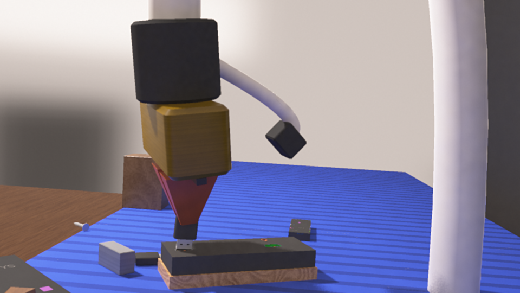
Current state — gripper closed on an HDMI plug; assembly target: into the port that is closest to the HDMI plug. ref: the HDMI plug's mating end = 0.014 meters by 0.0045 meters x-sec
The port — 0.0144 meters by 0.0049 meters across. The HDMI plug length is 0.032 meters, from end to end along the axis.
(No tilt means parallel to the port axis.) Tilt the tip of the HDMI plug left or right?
Right
